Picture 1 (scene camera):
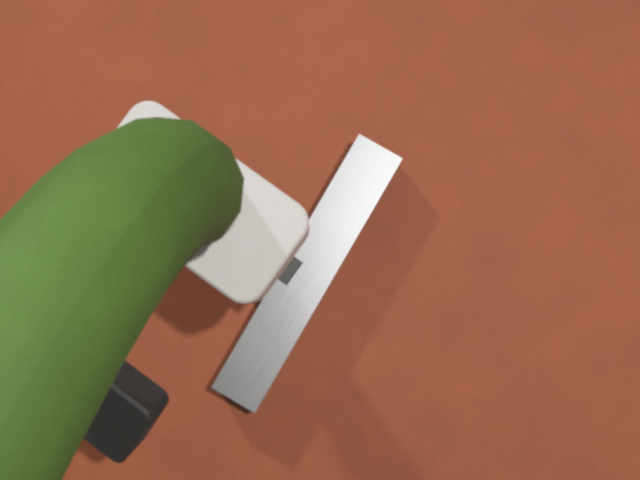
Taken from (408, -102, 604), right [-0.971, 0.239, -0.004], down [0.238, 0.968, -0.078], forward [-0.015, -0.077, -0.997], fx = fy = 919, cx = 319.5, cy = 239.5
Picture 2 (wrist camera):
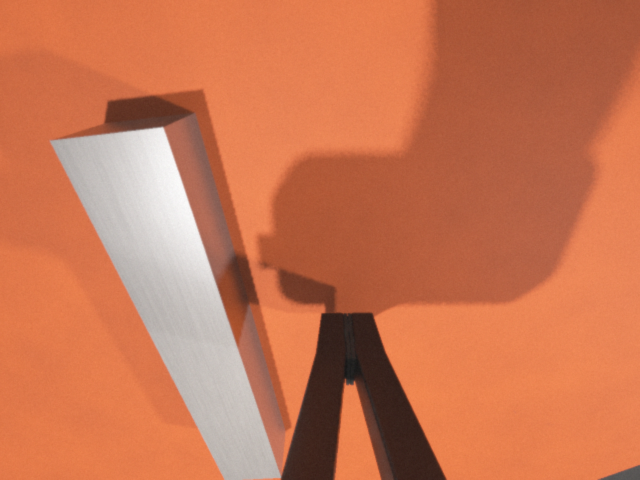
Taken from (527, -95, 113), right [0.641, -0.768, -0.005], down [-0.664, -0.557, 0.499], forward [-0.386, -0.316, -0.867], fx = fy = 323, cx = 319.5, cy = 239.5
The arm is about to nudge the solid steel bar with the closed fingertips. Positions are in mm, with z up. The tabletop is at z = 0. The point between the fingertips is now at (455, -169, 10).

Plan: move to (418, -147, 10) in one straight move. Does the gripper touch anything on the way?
Yes.
